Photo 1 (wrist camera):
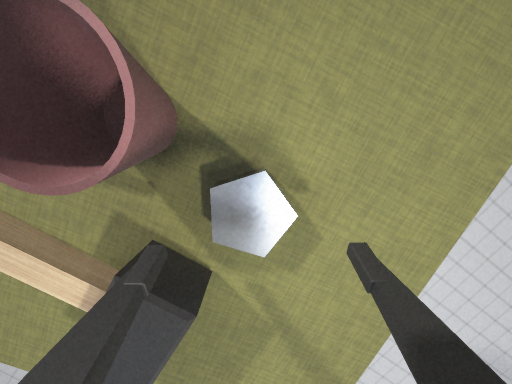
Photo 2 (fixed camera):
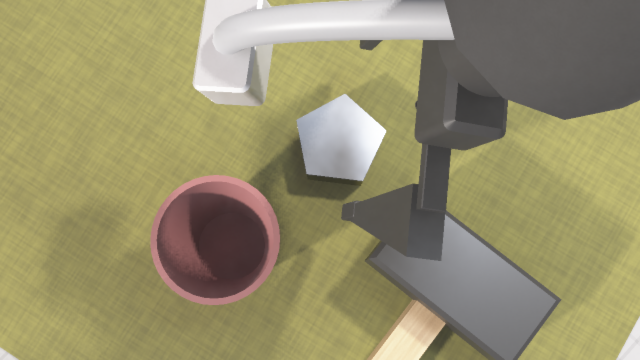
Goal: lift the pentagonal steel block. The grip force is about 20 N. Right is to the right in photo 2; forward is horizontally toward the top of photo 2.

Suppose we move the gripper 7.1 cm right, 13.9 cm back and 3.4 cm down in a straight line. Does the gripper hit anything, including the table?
Yes
